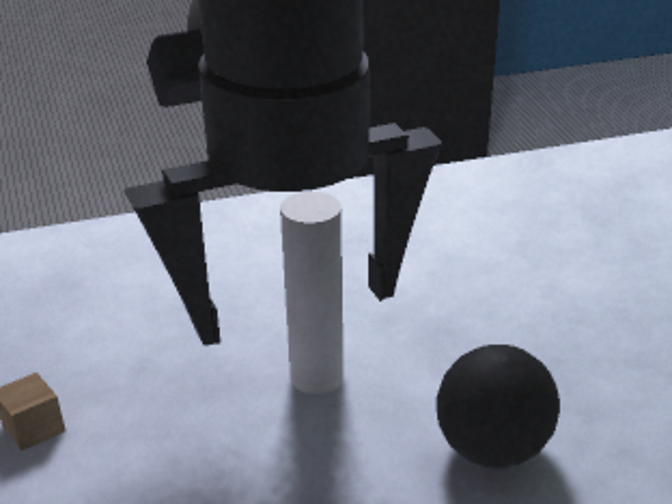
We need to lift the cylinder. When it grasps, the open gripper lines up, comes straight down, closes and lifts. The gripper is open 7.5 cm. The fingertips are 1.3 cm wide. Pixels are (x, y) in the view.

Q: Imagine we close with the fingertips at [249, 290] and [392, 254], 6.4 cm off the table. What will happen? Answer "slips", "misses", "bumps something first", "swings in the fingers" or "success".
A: success
